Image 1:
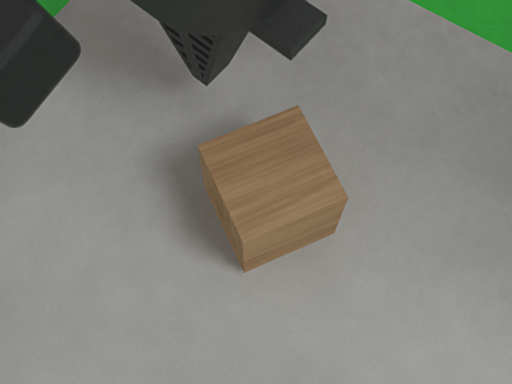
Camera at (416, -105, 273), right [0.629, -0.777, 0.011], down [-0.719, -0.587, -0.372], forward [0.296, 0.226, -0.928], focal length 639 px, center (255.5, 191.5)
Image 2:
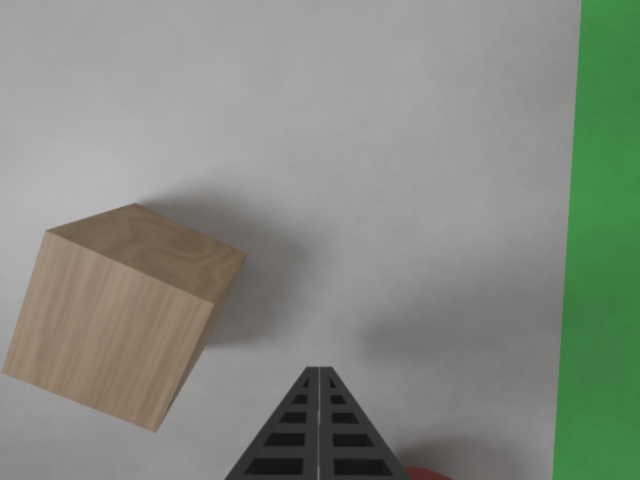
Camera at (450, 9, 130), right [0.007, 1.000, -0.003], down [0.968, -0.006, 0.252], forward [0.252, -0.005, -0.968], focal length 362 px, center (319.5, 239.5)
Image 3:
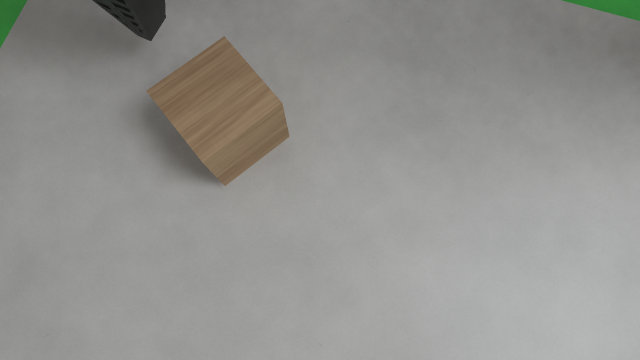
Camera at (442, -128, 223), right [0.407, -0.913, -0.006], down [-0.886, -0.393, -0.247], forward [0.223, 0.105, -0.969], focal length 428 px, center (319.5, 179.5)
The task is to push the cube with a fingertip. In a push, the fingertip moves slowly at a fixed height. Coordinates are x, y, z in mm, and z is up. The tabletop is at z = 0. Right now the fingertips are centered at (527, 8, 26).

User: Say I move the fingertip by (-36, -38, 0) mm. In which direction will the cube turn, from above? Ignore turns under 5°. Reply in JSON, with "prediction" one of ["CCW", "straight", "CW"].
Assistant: {"prediction": "CCW"}
